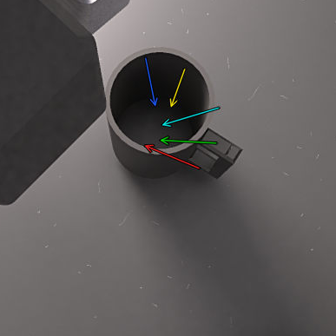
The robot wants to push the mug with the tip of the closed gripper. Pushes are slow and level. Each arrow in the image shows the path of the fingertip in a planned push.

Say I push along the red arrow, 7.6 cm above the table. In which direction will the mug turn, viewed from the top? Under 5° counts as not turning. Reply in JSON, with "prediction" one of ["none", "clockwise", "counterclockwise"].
{"prediction": "clockwise"}
